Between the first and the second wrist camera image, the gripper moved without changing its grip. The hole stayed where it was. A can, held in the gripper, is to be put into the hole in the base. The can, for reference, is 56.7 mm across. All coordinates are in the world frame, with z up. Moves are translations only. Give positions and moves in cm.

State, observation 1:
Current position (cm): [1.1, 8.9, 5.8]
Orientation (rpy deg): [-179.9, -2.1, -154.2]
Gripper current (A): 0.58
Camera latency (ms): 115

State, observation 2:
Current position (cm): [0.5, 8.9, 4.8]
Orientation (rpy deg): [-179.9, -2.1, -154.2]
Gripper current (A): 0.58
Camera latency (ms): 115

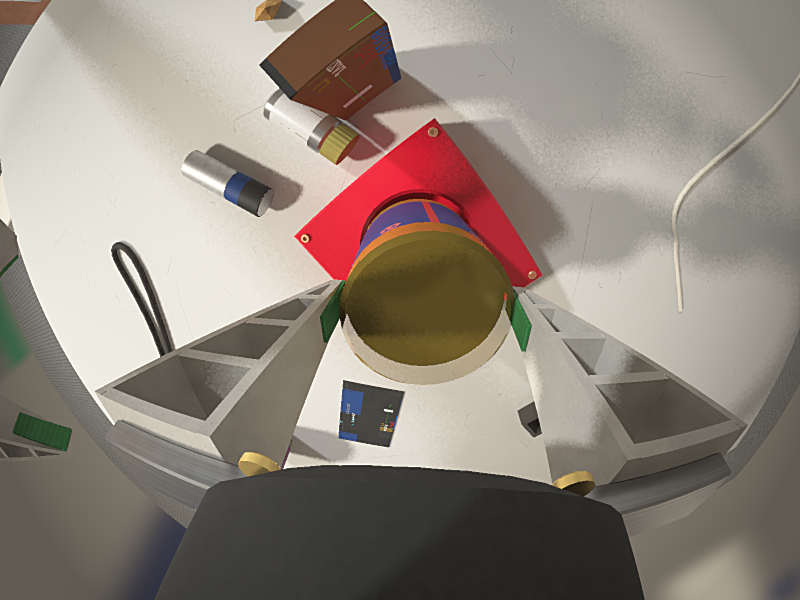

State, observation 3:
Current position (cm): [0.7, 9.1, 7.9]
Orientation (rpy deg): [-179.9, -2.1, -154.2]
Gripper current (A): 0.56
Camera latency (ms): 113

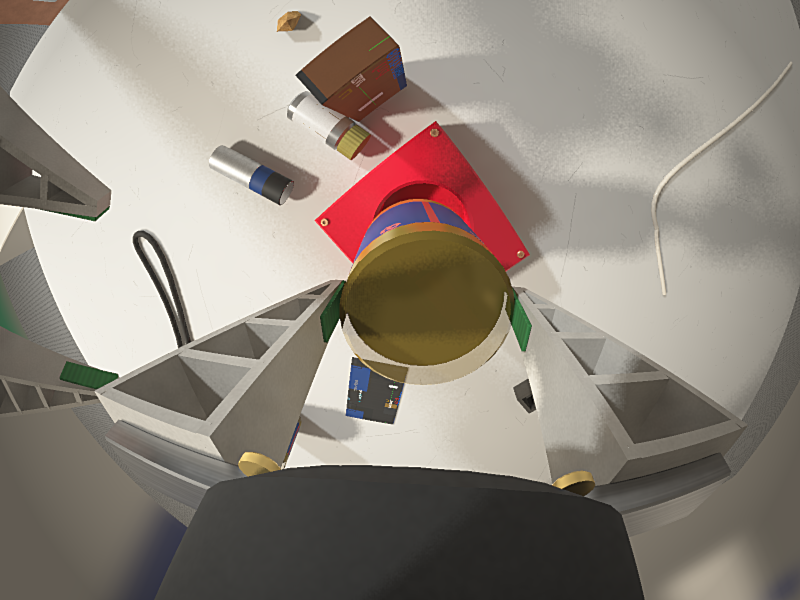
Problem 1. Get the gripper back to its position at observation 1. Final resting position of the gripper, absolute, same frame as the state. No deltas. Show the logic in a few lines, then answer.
Now at [0.7, 9.1, 7.9]
Move by [0.4, -0.2, -2.1]
x: 0.7 + 0.4 = 1.1
y: 9.1 - 0.2 = 8.9
z: 7.9 - 2.1 = 5.8
=> [1.1, 8.9, 5.8]
